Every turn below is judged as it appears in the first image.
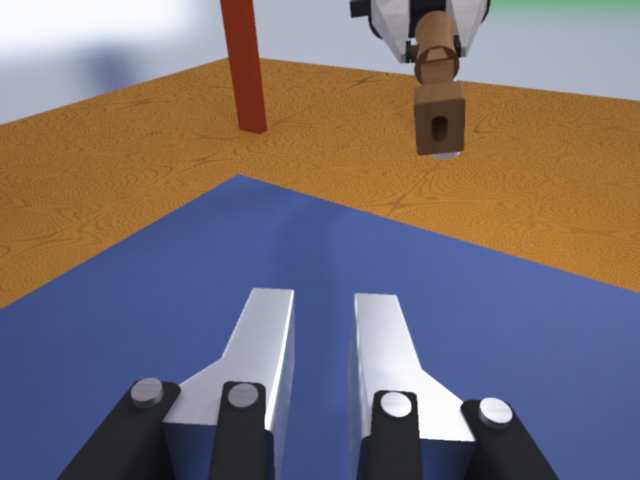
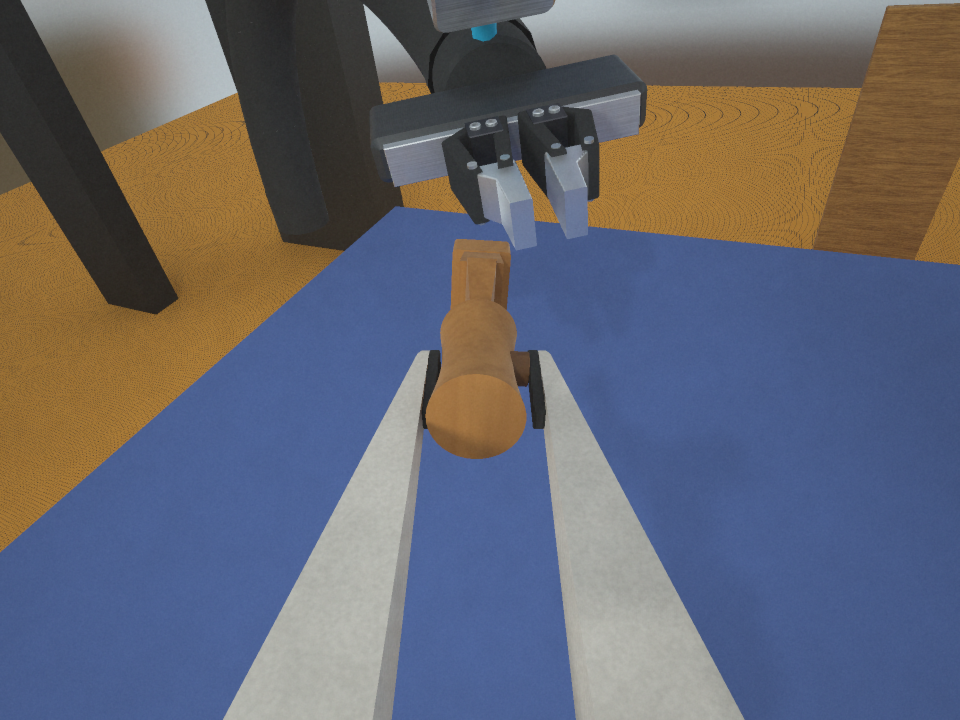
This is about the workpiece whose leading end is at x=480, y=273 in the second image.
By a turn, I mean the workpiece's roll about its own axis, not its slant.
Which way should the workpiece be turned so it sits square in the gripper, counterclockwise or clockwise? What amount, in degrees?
clockwise, 3°

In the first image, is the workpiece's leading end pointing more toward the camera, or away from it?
toward
